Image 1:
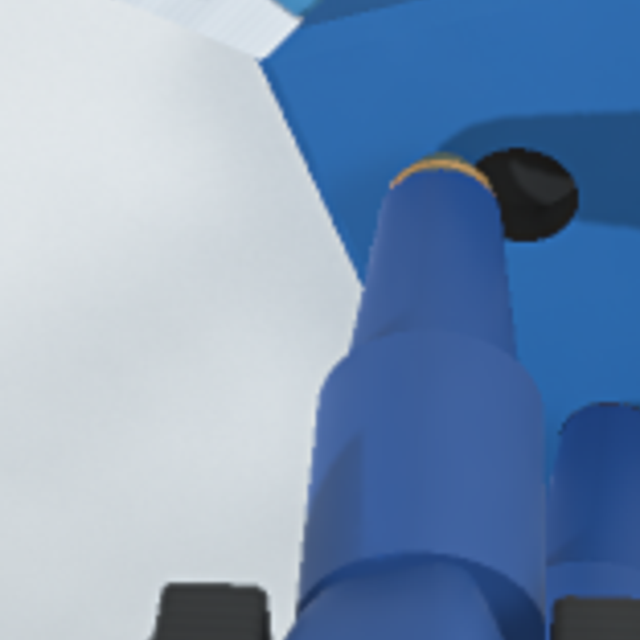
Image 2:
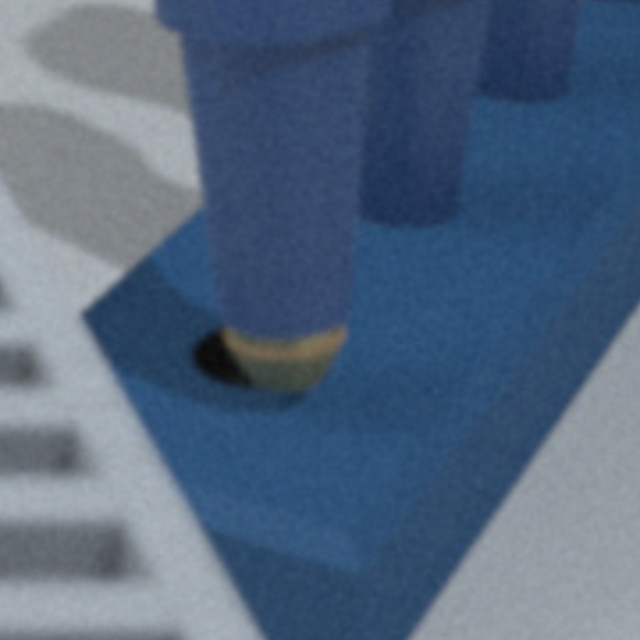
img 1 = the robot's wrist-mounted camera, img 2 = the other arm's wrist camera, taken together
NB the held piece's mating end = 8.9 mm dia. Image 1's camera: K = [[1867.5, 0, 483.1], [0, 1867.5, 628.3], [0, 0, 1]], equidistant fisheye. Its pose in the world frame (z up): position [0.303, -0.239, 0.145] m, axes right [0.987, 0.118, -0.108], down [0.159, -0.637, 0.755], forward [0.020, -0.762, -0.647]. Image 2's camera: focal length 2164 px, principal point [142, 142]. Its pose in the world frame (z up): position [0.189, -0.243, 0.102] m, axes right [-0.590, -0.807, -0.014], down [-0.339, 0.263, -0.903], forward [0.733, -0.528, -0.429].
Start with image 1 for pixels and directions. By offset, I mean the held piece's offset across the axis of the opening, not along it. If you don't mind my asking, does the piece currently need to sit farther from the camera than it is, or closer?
farther
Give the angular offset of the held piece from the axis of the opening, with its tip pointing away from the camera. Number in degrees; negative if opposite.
-1
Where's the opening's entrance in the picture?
[520, 196]
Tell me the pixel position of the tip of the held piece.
[442, 177]
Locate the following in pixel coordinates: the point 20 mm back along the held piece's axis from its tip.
[434, 333]
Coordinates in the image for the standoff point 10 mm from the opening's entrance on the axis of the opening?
[508, 266]
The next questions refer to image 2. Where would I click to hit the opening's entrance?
[254, 355]
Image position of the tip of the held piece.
[287, 375]
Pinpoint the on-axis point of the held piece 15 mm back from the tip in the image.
[279, 190]
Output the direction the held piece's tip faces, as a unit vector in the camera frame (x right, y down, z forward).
[0.06, 0.93, 0.35]
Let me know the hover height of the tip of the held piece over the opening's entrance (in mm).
2.3
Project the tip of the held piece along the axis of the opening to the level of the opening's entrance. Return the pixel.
[287, 401]
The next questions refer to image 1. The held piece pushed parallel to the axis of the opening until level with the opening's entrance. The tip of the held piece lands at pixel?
[445, 162]
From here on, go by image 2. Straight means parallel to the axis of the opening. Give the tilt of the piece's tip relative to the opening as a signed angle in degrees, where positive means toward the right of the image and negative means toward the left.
+3°
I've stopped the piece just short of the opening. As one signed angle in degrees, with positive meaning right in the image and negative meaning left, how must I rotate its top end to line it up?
3°
